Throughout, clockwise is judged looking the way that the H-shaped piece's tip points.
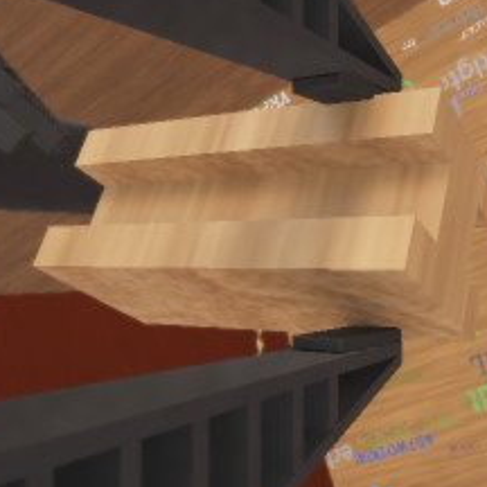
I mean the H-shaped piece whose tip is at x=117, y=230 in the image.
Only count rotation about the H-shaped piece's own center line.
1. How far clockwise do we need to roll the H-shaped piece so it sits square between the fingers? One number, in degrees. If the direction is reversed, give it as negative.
-25
